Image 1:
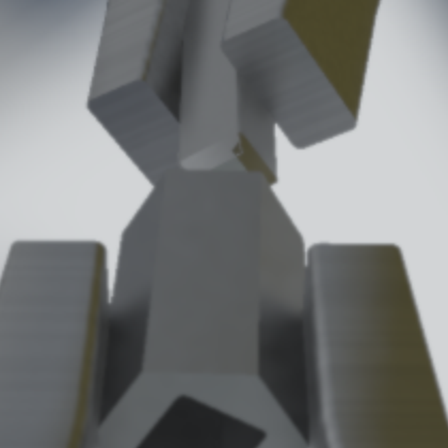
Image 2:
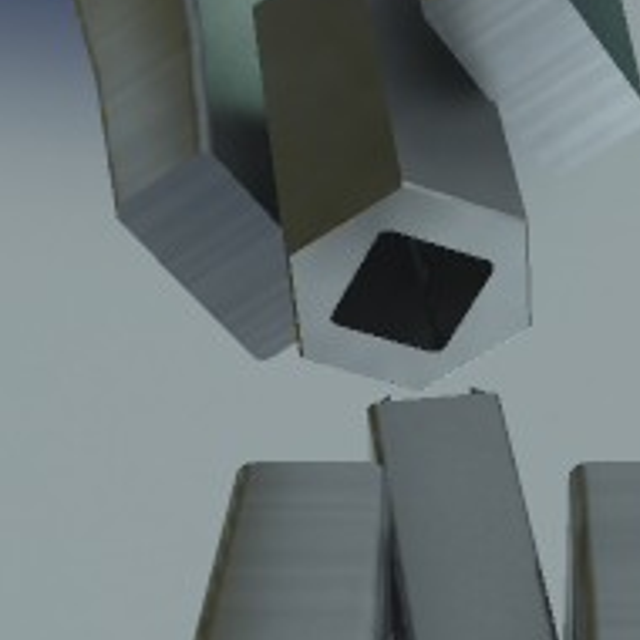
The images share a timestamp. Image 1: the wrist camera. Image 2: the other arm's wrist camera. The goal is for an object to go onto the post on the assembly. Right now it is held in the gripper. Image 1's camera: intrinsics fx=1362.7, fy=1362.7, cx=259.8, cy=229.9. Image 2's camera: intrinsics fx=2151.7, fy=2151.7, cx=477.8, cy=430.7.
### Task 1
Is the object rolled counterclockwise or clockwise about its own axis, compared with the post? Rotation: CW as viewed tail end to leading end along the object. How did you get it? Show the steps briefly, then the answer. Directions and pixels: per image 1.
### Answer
Across its leading end, its midline runs from [143, 199] to [279, 267]
Matched to the post, that would run from [169, 178] to [254, 287]
So it's rolled about 27° counterclockwise
So: counterclockwise

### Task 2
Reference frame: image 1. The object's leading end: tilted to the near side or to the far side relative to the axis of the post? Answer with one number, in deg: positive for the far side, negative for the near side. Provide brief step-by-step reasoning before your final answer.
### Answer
If it were straight, the object would be seen about 40° from end-on
It's seen about 37° from end-on
Its tail end leans 40 - 37 = 3° to the near side, so its leading end points to the far side
So: 3

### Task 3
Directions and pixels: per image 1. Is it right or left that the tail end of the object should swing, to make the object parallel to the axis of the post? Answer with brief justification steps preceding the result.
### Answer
Leading end at [213, 234]
30 mm back along its center line: [201, 416]
If it were straight, that would be at [211, 429]
The difference has a component of 10.5 px left
At about 10.12 px/mm, that's 10.5 / 10.12 = 1.0 mm
Its tail end leans asin(1.0 / 30) = 2° that way, so its leading end points right
So: right

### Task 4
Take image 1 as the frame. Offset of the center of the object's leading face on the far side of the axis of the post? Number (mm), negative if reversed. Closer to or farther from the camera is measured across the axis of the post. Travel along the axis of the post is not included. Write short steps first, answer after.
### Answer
Image 1: leading end at [213, 234], post at [228, 182]
Image 2: leading end at [412, 293], post at [431, 432]
Let g be the gap along the axis, d the offset away from image 1's camera, and s the offset to the right in image 1
s ≈ -1.9 mm
In image 1 it looks 6.1 mm out along the axis: 0.62 g + 0.79 d + 0.01 s = 6.1
In image 2 it looks 10.7 mm out along the axis: 0.65 g - 0.7 d - 0.31 s = 10.7
Solving: g = 13.0 mm, d = -2.4 mm
So: -2.4
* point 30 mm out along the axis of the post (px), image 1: [229, 353]
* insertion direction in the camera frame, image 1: [-0.02, -0.64, 0.76]
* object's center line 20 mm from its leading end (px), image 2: [381, 138]
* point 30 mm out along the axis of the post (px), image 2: [385, 204]
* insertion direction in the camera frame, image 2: [0.14, 0.63, -0.76]
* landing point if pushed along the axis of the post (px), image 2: [434, 398]
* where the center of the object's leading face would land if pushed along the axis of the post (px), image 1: [213, 166]
